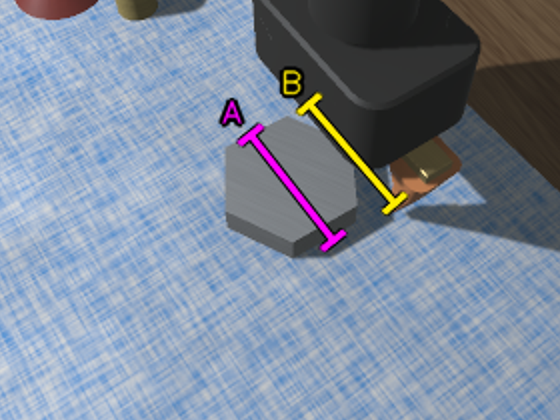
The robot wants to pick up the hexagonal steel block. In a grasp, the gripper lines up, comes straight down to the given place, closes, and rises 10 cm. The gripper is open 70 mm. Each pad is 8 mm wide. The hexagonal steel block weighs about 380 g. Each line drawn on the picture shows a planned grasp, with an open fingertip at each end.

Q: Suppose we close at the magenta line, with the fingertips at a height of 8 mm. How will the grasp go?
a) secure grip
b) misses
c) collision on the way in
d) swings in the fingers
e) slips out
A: a
